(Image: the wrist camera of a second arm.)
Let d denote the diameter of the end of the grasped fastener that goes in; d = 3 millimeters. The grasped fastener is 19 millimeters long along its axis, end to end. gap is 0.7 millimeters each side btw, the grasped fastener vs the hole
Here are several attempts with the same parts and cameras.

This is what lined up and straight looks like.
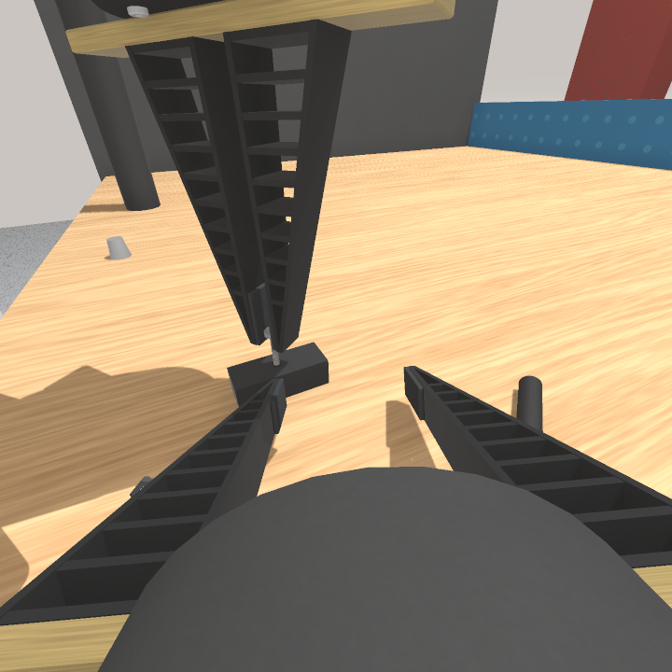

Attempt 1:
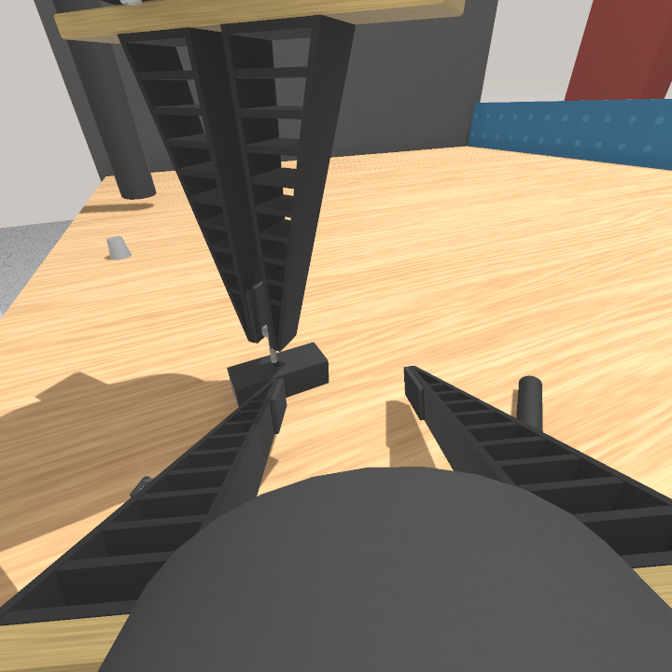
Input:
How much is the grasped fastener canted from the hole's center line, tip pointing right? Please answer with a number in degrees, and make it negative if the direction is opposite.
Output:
0
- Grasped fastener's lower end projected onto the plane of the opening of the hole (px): x=274, y=363

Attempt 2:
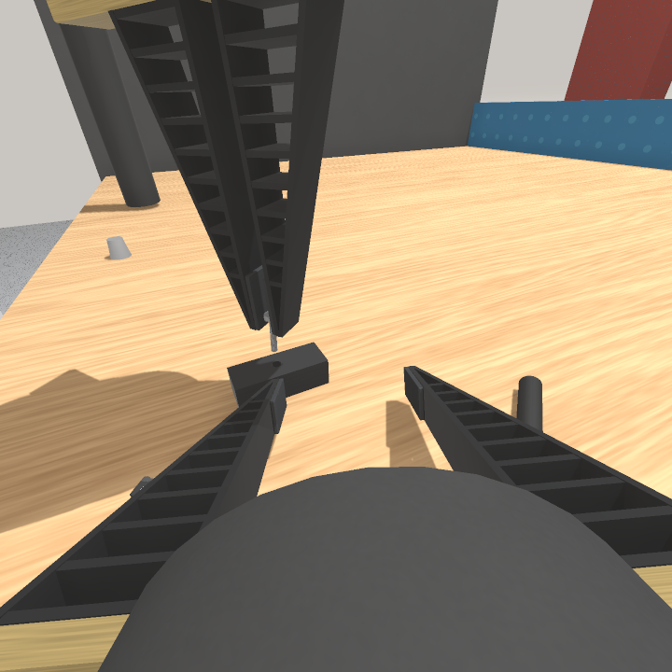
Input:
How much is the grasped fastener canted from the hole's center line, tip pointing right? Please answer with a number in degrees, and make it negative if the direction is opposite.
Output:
-4
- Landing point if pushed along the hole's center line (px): x=276, y=364

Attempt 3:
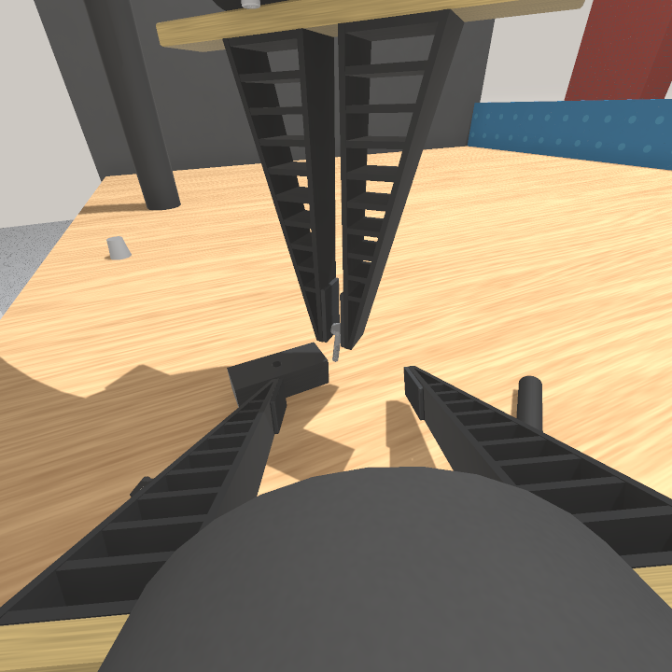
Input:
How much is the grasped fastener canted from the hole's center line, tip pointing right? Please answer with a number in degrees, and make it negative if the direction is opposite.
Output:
-6
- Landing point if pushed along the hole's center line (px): x=335, y=362

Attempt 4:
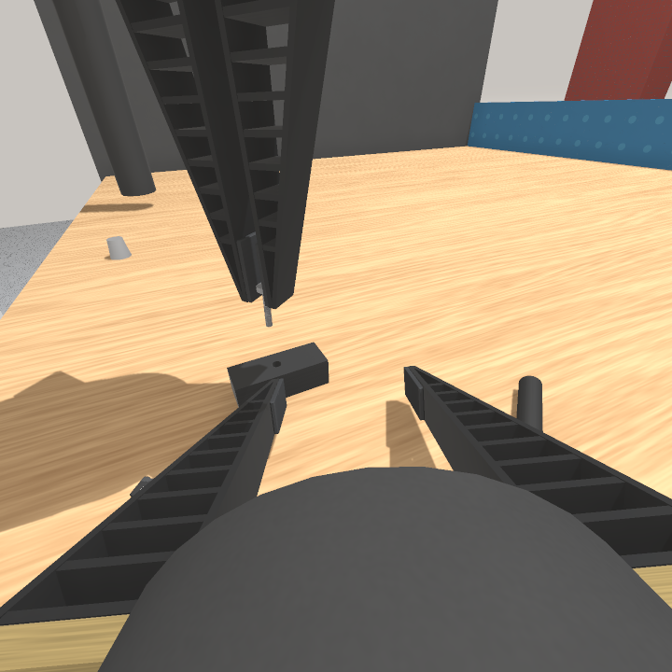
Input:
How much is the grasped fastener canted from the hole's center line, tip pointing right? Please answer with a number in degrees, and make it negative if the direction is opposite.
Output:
-2
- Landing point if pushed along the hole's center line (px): x=275, y=365
